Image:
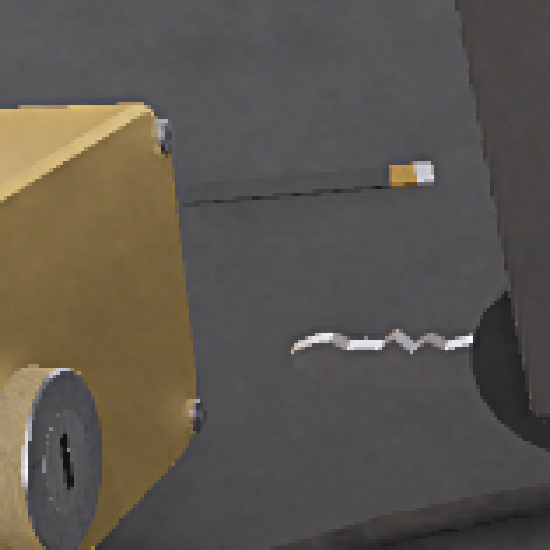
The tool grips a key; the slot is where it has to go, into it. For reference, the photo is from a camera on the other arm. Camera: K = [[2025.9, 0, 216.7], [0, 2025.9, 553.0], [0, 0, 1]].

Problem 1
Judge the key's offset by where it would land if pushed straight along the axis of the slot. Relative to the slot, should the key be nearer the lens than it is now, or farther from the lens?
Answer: Farther
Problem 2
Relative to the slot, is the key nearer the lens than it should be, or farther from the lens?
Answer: Nearer
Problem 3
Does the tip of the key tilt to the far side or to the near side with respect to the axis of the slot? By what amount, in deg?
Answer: far side, 3 degrees
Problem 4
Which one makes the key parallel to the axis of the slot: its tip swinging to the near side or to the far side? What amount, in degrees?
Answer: near side, 3 degrees
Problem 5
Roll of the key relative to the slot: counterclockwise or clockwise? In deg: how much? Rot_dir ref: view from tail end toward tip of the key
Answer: Hard to tell from this view: somewhere between 1 degree clockwise and 28 degrees counterclockwise. I'd look again from closer, or from another side.
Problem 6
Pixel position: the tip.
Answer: (294, 355)
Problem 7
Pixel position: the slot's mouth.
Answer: (66, 462)
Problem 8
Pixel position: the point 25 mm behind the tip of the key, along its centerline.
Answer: (508, 360)
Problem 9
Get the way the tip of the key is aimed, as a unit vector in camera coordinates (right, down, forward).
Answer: [-0.92, -0.06, 0.38]
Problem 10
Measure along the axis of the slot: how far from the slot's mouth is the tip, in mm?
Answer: 29 mm
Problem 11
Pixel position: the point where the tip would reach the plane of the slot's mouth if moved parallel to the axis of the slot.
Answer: (61, 352)
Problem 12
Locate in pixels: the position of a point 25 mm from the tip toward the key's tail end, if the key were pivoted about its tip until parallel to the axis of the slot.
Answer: (511, 357)
